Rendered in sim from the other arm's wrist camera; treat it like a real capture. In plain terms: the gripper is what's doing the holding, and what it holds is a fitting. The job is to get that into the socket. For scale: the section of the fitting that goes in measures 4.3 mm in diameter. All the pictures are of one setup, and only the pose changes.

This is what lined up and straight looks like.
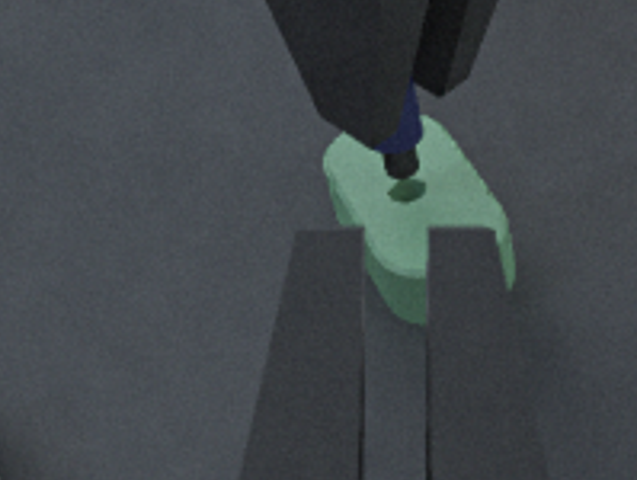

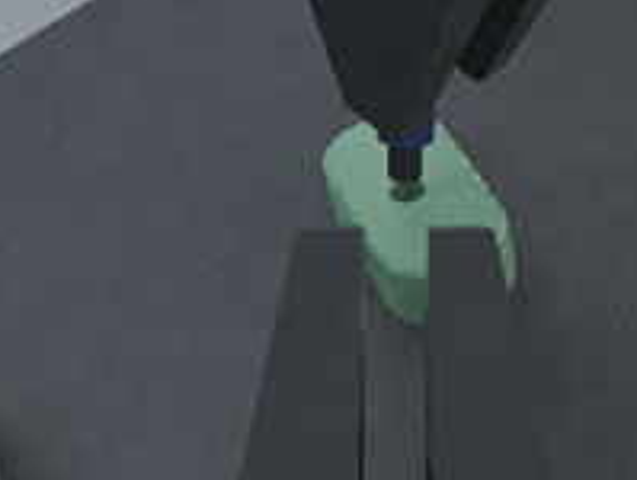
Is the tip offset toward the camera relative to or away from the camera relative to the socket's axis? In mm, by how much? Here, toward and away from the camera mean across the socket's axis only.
Toward, 1.2 mm
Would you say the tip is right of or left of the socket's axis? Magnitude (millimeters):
Right, 0.1 mm
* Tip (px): (405, 175)
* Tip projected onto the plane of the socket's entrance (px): (409, 195)
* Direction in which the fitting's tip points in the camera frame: [-0.06, 0.92, 0.39]
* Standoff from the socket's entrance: 3.1 mm

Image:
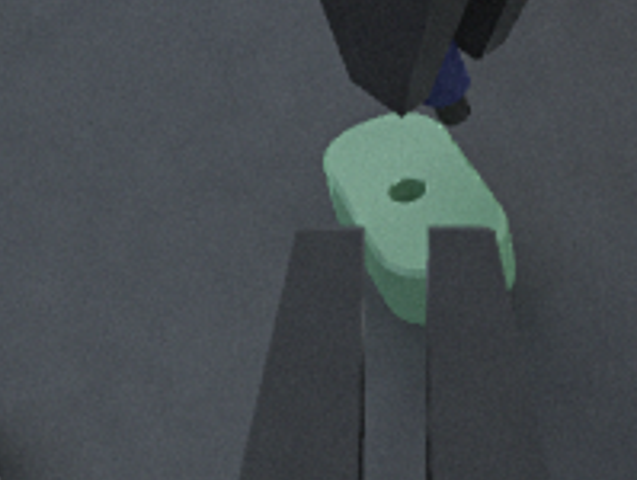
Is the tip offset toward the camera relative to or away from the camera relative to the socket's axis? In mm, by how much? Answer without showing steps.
Away, 6.1 mm
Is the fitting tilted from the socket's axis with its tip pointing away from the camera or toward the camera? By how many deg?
Away, 9.1°
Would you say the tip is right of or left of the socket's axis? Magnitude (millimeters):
Right, 7.7 mm
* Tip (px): (454, 113)
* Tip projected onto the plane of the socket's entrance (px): (461, 147)
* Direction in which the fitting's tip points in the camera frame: [0.23, 0.66, 0.71]
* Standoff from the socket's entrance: 5.4 mm

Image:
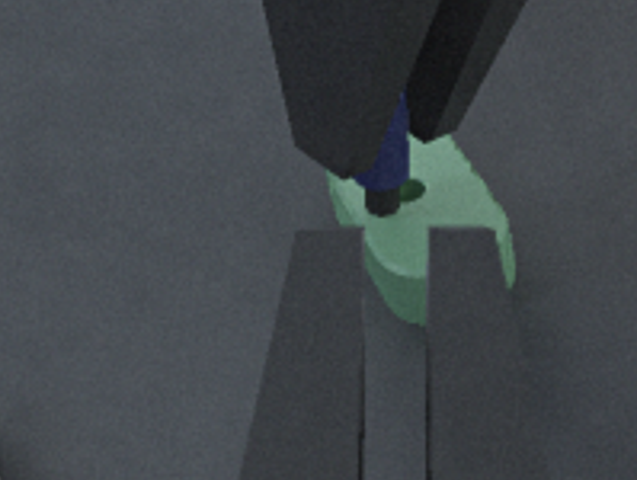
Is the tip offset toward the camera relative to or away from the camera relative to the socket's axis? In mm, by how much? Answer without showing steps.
Toward, 3.0 mm
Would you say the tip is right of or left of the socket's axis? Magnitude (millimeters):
Left, 3.4 mm
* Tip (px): (383, 206)
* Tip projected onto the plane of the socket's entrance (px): (384, 211)
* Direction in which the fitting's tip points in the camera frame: [-0.02, 0.82, 0.57]
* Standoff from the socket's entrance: 0.8 mm

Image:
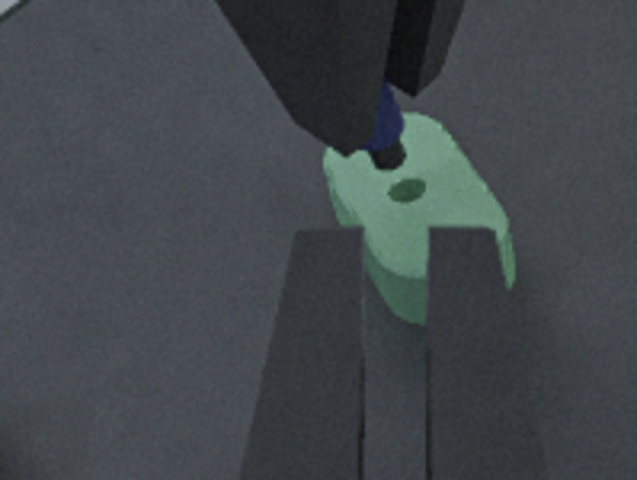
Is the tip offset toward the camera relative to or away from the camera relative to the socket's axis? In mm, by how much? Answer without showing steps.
Away, 1.1 mm
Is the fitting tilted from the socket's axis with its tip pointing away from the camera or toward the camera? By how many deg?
Away, 5.8°
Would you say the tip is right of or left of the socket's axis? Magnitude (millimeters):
Left, 1.2 mm
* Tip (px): (390, 159)
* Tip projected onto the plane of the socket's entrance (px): (396, 186)
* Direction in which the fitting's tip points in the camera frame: [0.22, 0.71, 0.67]
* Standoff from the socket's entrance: 4.3 mm

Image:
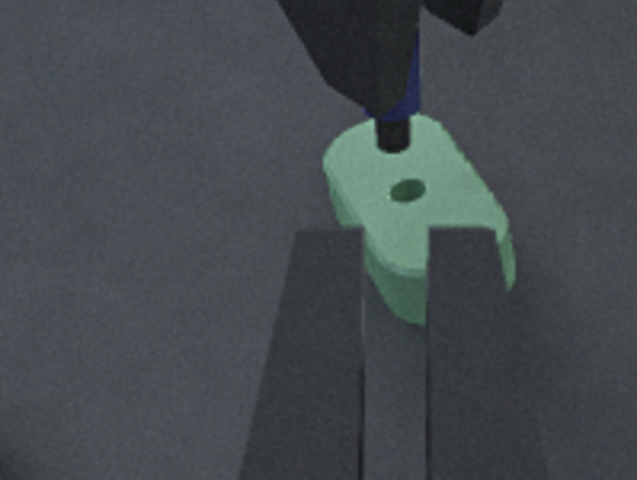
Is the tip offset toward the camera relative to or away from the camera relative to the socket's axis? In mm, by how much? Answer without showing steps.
Toward, 1.2 mm
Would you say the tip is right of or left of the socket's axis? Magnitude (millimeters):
Left, 0.4 mm
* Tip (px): (393, 144)
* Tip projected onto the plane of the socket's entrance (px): (405, 196)
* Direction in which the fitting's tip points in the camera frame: [-0.01, 0.88, 0.47]
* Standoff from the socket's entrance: 8.2 mm

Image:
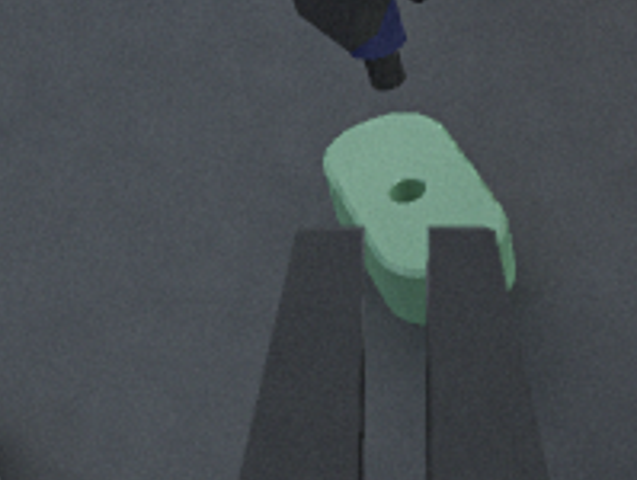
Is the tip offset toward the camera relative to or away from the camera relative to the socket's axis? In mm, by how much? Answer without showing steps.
Away, 1.3 mm
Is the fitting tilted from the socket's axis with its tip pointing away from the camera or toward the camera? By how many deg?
Toward, 6.8°
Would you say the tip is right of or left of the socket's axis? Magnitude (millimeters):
Right, 0.7 mm
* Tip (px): (389, 81)
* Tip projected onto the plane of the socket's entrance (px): (411, 182)
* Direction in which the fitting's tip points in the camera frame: [0.20, 0.85, 0.49]
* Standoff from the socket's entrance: 15.7 mm

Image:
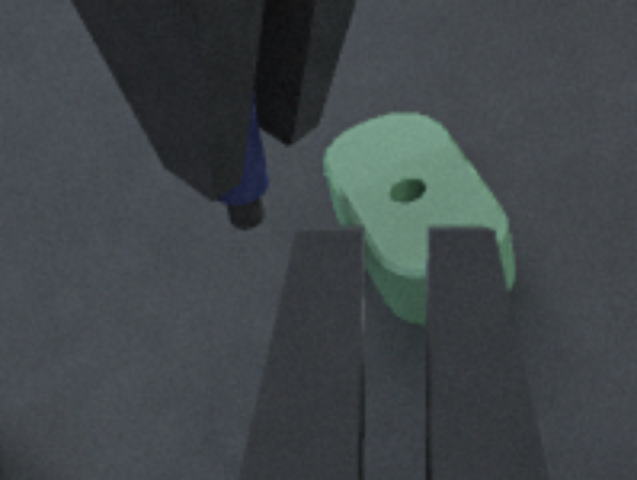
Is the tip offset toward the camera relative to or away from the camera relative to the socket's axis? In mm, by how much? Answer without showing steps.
0.0 mm
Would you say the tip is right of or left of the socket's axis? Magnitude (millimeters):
Left, 19.6 mm
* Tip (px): (247, 218)
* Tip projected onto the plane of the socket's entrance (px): (251, 231)
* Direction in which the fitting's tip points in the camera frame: [0.04, 0.80, 0.60]
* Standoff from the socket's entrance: 2.2 mm
